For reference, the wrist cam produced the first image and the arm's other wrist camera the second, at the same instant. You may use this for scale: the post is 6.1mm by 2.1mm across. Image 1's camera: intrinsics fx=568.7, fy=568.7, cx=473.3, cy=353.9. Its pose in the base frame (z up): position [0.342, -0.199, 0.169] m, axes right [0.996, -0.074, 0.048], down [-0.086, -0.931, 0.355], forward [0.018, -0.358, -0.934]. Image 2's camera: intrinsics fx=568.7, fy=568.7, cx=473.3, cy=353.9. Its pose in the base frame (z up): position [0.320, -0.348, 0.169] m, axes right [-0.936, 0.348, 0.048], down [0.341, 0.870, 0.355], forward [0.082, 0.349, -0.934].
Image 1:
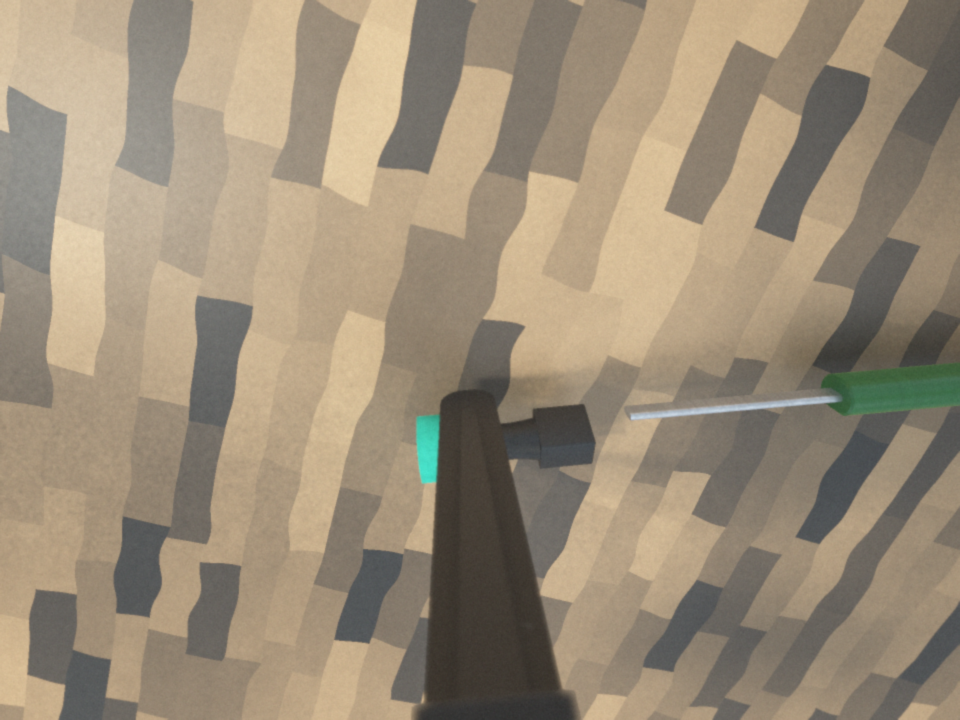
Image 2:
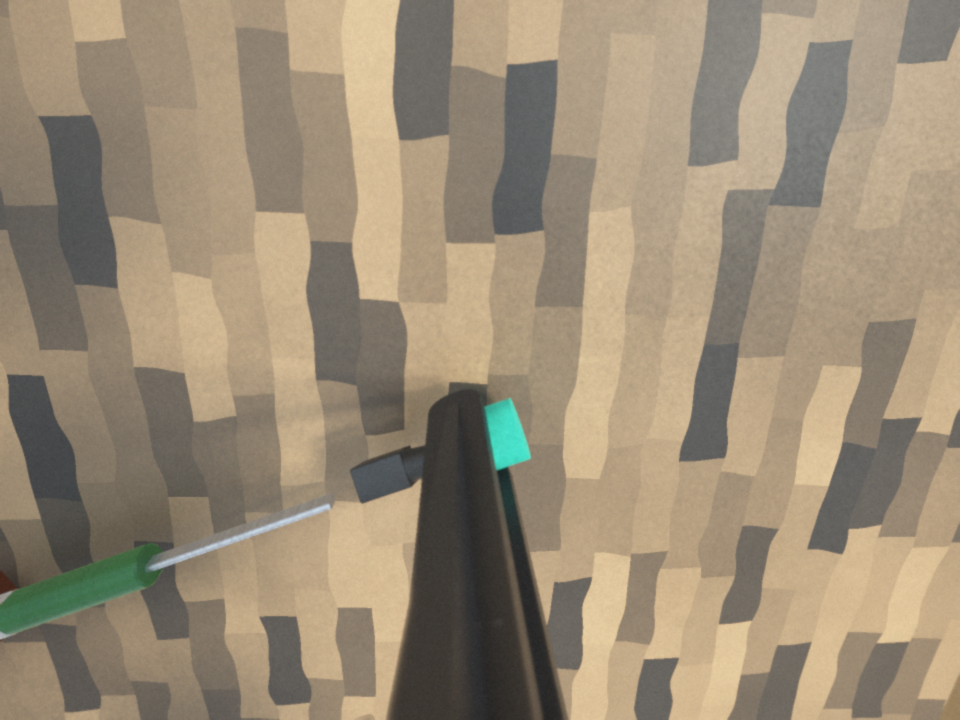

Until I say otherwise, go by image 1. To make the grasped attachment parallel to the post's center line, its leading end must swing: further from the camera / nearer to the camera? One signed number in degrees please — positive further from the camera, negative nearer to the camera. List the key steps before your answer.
If it were straight, the grasped attachment would be seen about 78° from end-on
It's seen about 78° from end-on
Its rear end leans 78 - 78 = 0°
Answer: 0
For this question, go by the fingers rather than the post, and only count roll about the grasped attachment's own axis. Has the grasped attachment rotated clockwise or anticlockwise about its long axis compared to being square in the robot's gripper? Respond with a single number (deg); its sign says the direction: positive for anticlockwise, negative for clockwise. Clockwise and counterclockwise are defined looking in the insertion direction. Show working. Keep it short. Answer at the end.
Across its leading end, its midline runs from (582, 414) to (594, 454)
Square in the fingers, that would run from (582, 421) to (595, 446)
So it's rolled about 23° clockwise
Answer: -23
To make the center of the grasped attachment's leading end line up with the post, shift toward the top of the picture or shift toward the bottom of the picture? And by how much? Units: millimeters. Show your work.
Leading end at (588, 433), post at (627, 413)
Gap along the axis ≈ 11.2 mm
Pushed straight on, it lands at (629, 429)
Its miss has a component of 16.7 px toward the bottom of the picture
Scale that way ≈ 3.77 px/mm
Offset = 16.7 / 3.77 = 4.4 mm
Answer: up, 4.4 mm
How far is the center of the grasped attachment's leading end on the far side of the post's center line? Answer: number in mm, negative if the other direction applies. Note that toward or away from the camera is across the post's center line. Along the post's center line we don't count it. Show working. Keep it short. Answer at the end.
Image 1: leading end at (588, 433), post at (627, 413)
Image 2: leading end at (362, 481), post at (332, 500)
Let g be the gap along the axis, d the offset away from image 1's camera, and s the offset downward in image 1
s ≈ 4.4 mm
In image 1 it looks 10.7 mm out along the axis: 0.96 g + 0.27 d = 10.7
In image 2 it looks -2.1 mm across the axis (down is positive): -0.85 d - 0.52 s = -2.1
Solving: g = 11.2 mm, d = -0.2 mm
Answer: -0.2
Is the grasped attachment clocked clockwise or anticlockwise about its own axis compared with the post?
clockwise
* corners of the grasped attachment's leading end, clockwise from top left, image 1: (584, 402), (596, 442), (592, 464), (581, 424)
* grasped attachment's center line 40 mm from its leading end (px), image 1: (438, 447)
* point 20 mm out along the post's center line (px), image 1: (553, 419)
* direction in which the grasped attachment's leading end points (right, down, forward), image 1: [1.00, -0.09, 0.03]
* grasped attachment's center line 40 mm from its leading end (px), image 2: (502, 434)
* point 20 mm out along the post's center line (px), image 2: (398, 477)
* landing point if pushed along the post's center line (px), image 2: (324, 495)
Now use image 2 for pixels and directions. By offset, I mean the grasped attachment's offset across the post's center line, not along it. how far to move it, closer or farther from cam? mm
farther, 3.9 mm
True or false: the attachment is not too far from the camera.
True
